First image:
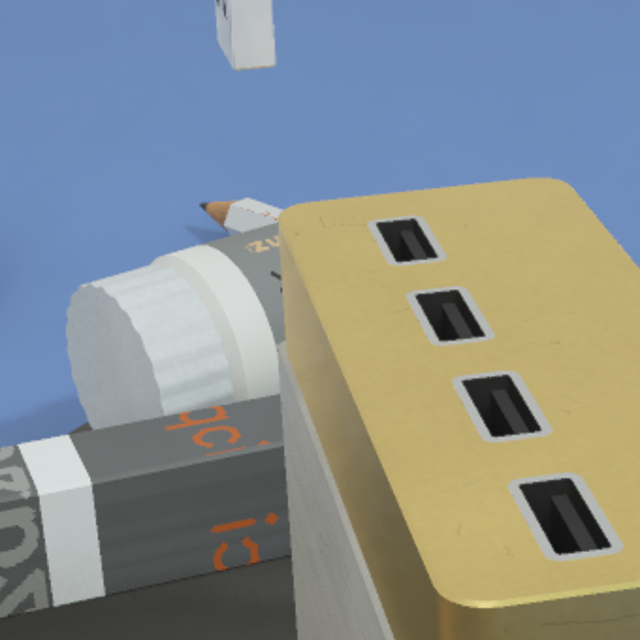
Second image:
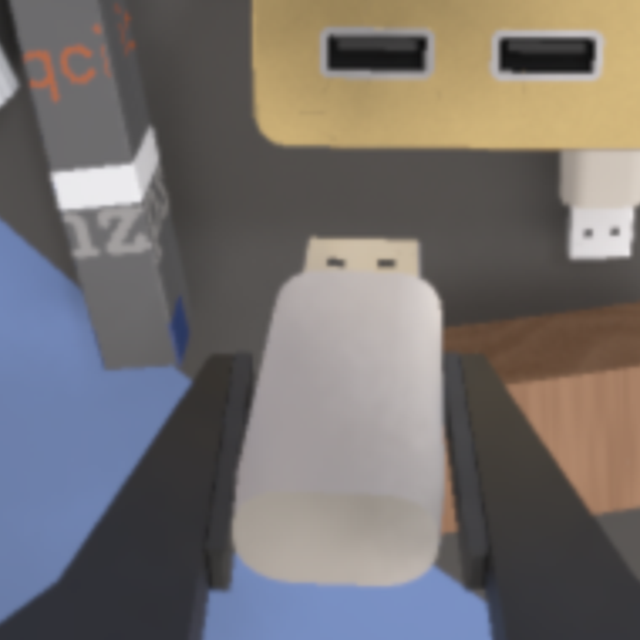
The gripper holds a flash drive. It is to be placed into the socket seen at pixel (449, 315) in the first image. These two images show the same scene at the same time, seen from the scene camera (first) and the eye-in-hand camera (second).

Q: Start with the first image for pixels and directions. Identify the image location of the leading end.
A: (246, 55)
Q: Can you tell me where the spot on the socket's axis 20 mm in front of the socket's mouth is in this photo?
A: (444, 127)
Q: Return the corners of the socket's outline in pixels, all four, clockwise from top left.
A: (413, 294), (458, 289), (486, 337), (439, 342)
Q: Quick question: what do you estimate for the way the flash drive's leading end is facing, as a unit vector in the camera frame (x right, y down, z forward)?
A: [0.05, 0.90, 0.44]
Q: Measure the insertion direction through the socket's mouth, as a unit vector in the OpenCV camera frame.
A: [0.04, 0.88, 0.47]
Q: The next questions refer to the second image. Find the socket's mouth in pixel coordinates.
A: (547, 55)
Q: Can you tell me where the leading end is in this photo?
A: (363, 256)
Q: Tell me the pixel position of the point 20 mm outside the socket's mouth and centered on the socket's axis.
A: (574, 114)
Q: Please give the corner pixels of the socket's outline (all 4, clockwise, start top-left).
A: (499, 36), (597, 37), (594, 73), (497, 72)
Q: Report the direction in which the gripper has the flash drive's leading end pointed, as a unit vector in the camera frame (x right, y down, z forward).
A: [0.07, -0.29, 0.95]
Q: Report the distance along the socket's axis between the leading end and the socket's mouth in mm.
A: 22 mm
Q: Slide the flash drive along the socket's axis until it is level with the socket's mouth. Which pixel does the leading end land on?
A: (365, 172)
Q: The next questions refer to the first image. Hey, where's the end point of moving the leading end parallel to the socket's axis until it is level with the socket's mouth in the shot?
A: (260, 252)
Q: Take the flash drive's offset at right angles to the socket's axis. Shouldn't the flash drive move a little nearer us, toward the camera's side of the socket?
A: Yes
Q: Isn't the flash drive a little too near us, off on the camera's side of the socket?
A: No
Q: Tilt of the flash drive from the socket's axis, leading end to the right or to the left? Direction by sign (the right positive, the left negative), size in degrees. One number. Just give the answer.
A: 0
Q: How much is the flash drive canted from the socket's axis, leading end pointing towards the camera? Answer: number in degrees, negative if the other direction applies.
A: 2
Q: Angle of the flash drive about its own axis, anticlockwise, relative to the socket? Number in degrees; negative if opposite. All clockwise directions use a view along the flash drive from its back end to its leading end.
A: 1
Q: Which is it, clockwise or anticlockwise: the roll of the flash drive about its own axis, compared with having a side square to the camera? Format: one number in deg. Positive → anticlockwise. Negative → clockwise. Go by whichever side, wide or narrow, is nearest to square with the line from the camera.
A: 7
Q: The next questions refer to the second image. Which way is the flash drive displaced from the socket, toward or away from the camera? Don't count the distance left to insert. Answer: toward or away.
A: away
